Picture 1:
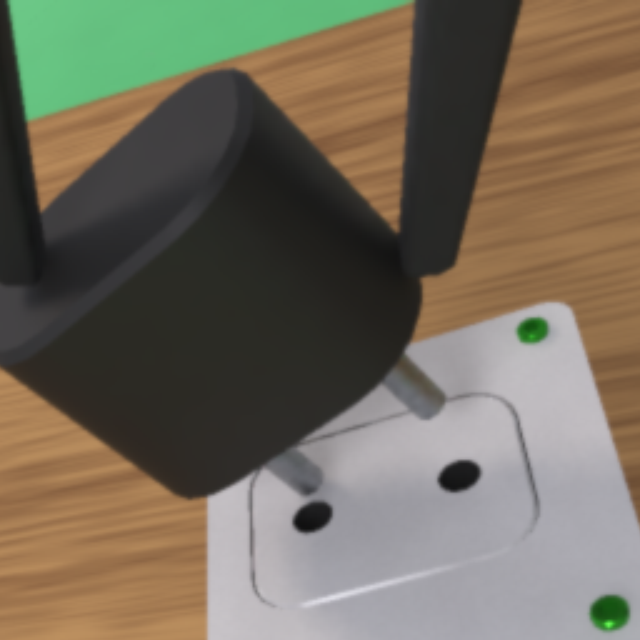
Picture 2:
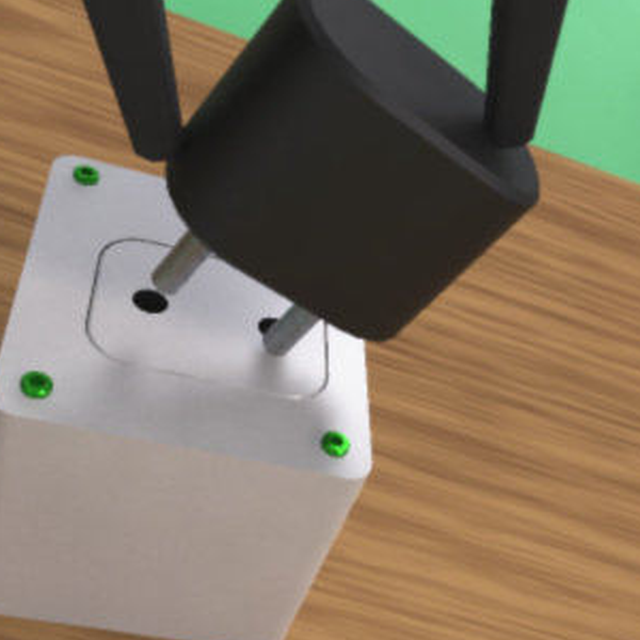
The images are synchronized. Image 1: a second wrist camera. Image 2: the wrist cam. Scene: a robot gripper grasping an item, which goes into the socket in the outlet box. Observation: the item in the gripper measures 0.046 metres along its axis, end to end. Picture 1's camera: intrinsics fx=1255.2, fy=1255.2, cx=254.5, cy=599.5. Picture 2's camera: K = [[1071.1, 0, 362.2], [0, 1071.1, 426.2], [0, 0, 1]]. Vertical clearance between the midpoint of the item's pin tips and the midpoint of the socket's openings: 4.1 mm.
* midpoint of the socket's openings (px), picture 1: (384, 496)
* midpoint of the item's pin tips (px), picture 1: (371, 446)
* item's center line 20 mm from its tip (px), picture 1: (266, 354)
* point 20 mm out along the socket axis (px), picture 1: (335, 379)
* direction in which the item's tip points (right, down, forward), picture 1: [0.66, 0.46, 0.59]
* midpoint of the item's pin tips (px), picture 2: (218, 317)
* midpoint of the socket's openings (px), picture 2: (213, 315)
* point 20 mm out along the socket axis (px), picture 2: (246, 208)
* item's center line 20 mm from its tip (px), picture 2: (303, 224)
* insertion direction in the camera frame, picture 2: [-0.32, 0.66, 0.67]
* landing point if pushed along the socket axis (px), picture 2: (212, 337)
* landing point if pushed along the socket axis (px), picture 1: (380, 469)

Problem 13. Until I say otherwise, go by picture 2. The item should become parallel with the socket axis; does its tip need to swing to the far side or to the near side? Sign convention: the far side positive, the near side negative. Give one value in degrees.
4.7

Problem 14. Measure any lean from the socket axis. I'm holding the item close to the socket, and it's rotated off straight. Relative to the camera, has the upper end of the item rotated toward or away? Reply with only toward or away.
away

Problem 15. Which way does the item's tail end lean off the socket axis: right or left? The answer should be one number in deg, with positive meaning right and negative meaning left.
20.4

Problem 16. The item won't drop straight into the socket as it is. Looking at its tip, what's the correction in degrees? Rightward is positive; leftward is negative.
+20.4°

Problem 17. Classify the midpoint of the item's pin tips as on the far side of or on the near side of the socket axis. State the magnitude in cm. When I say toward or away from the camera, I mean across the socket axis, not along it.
near side, 0.5 cm

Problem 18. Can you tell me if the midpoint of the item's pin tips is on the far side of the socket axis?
no

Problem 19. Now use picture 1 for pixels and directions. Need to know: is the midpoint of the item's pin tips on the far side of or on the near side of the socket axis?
far side

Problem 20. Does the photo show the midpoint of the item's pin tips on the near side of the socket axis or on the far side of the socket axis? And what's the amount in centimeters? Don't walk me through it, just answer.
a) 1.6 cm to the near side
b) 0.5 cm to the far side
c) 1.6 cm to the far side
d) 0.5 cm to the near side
b
